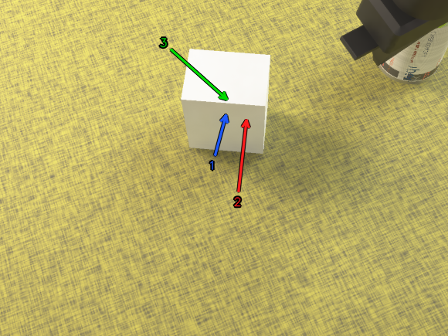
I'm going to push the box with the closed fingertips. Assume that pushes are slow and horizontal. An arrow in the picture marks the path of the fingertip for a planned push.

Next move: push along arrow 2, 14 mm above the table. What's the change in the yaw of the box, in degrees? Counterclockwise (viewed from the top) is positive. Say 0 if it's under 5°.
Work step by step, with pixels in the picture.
The push goes from [238, 191] to [246, 120].
In the picture, it goes mostly up.
The center of mass is at [227, 103]. Projected to the push's height, it's at [228, 119].
The push's line passes right of the center of mass.
Pushing up, right of the center of mass, turns it counterclockwise.
Answer: 38
